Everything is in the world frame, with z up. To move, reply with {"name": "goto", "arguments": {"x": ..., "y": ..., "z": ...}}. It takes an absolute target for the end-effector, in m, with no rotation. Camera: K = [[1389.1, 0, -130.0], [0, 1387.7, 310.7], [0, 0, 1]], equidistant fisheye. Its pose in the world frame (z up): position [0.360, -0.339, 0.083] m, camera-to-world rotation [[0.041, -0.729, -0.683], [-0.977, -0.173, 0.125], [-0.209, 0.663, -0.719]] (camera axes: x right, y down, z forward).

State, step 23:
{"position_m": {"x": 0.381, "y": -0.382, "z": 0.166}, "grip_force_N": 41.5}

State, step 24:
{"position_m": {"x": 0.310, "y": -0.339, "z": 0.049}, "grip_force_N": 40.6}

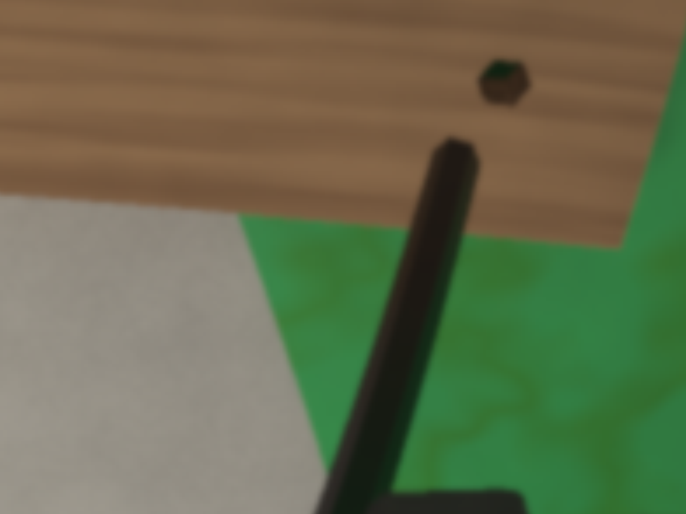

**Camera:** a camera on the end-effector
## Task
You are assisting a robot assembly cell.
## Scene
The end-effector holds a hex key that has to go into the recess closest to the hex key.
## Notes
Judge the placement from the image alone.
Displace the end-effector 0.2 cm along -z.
{"name": "goto", "arguments": {"x": 0.310, "y": -0.339, "z": 0.047}}

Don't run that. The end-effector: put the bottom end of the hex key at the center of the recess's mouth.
{"name": "goto", "arguments": {"x": 0.311, "y": -0.343, "z": 0.040}}

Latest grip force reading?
40.6 N
